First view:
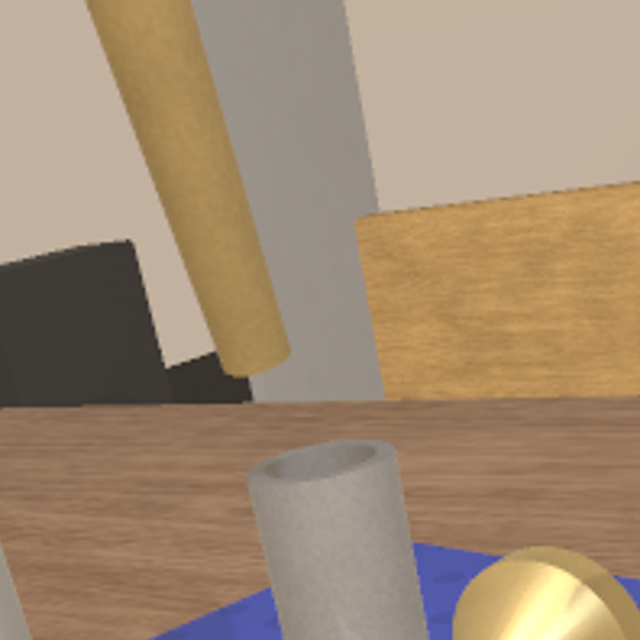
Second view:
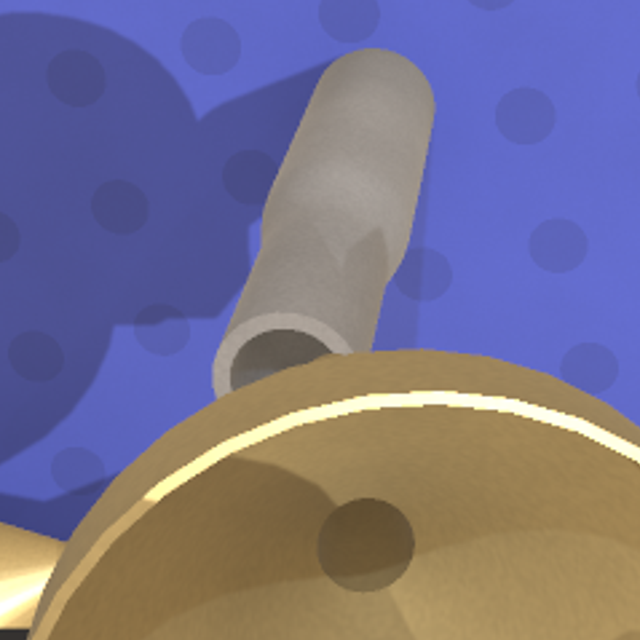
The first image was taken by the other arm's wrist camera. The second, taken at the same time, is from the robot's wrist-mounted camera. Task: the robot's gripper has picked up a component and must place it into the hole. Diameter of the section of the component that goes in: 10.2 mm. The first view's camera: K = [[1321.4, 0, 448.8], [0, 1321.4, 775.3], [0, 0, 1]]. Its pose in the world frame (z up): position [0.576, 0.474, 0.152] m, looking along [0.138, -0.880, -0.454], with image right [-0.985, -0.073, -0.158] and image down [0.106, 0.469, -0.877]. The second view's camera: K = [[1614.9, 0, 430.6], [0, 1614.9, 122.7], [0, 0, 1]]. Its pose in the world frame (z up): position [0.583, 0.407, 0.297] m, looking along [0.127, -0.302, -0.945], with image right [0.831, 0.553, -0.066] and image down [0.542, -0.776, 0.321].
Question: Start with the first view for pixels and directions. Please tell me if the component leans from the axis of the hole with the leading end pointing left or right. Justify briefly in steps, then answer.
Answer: Leading end at (257, 358)
30 mm back along its center line: (165, 82)
If it were straight, that would be at (193, 68)
The difference has a component of 28.0 px left
At about 9.75 px/mm, that's 28.0 / 9.75 = 2.9 mm
Its rear end leans asin(2.9 / 30) = 6° that way, so its leading end points right
Answer: right
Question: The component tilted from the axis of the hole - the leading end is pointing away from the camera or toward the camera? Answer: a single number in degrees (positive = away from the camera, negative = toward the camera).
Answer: 15
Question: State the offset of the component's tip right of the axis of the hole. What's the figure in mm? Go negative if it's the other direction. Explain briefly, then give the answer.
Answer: Leading end at (257, 358), hole at (320, 460)
Gap along the axis ≈ 15.2 mm
Pushed straight in, it lands at (285, 486)
Its miss has a component of 39.5 px left
Scale that way ≈ 8.06 px/mm
Offset = 39.5 / 8.06 = 4.9 mm
Answer: -4.9
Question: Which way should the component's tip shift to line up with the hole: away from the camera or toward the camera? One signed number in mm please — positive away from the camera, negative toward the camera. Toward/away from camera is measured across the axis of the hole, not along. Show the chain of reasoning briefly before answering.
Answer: The first view: leading end at (257, 358), hole at (320, 460)
The second view: leading end at (333, 387), hole at (286, 381)
Let g be the gap along the axis, d the offset away from the first view's camera, and s the offset to the right in the first view
s ≈ -4.9 mm
In the first view it looks 12.6 mm out along the axis: 0.98 g + 0.22 d = 12.6
In the second view it looks -0.9 mm out along the axis: 0.49 g + 0.87 d - 0.05 s = -0.9
Solving: g = 15.1 mm, d = -9.8 mm
Answer: 9.8
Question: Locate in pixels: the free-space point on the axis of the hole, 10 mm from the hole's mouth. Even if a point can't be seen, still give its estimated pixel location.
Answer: (303, 381)
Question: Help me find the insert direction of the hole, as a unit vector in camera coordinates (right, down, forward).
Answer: [0.16, 0.88, 0.45]
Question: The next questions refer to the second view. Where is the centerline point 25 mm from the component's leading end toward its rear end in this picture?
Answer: (347, 455)
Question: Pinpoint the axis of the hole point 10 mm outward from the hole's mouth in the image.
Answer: (274, 419)
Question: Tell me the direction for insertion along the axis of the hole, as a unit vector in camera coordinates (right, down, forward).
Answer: [0.07, -0.32, 0.94]
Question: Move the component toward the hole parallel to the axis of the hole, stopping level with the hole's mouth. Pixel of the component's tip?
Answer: (348, 330)
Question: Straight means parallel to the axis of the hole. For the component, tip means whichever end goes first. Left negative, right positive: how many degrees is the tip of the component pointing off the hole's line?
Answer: -7°
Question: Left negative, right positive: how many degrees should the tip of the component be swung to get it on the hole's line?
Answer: 7°
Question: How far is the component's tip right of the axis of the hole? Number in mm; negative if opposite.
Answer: 5.7
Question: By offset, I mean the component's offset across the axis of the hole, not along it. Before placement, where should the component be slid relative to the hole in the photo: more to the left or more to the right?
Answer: It should be slid more to the left.
